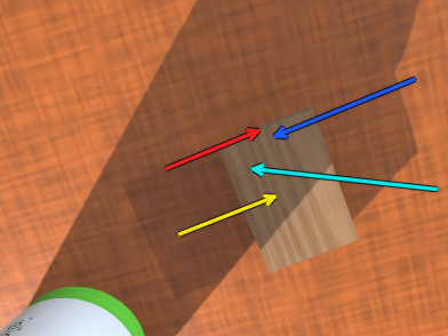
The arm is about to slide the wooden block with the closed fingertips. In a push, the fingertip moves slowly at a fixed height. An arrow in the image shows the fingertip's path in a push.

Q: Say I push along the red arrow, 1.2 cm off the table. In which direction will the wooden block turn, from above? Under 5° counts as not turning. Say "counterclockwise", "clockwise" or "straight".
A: clockwise
